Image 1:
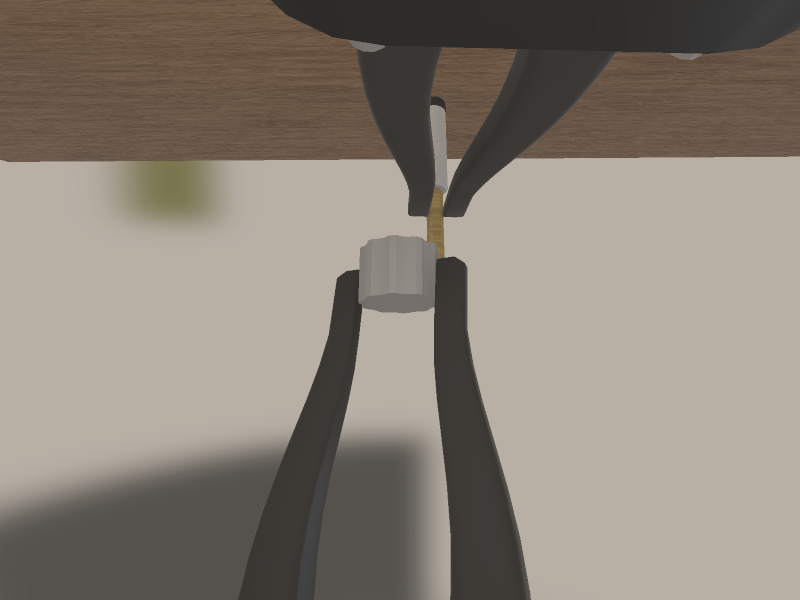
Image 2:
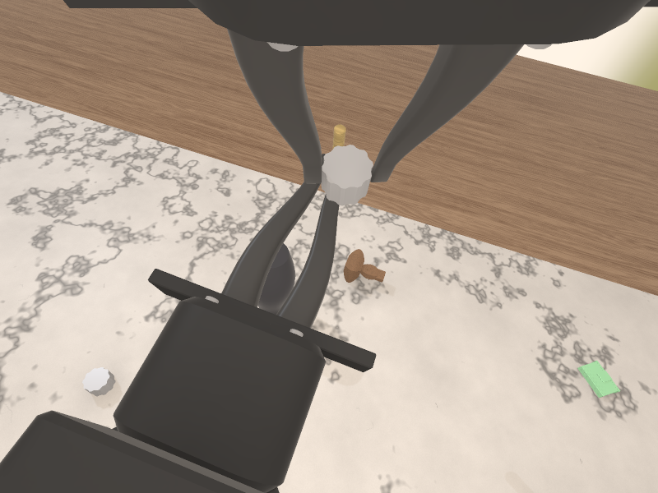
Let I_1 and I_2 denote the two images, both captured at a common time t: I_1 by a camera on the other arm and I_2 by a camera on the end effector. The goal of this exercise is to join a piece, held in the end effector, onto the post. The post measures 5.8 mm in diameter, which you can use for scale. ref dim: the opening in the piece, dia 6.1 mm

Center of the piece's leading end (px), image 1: (399, 251)
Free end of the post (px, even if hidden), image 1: (436, 277)
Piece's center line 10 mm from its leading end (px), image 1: (399, 287)
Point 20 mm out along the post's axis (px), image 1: (437, 336)
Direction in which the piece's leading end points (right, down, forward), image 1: [0.00, -0.96, 0.27]
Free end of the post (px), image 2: (340, 128)
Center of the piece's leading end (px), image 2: (344, 184)
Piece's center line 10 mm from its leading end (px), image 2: (346, 172)
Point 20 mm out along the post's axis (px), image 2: (342, 96)
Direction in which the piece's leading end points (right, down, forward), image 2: [-0.03, 0.35, 0.94]
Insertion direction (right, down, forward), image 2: [-0.03, 0.35, 0.94]
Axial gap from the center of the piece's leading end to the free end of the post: 3 mm
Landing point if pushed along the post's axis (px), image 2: (344, 187)
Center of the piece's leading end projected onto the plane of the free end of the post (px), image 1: (399, 242)
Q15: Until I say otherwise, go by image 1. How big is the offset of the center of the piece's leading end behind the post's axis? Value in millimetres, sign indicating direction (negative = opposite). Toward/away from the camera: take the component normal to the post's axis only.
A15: -31
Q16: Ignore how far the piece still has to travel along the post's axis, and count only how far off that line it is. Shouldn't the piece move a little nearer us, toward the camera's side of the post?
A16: No
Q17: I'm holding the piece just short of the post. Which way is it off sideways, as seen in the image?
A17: Left.
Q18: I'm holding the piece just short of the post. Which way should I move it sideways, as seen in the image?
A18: Right.
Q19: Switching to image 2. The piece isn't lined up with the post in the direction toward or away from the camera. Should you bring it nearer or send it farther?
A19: Farther
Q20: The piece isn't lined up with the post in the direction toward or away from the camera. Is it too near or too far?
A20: Too near
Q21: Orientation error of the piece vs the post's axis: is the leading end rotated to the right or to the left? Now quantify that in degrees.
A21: 0°
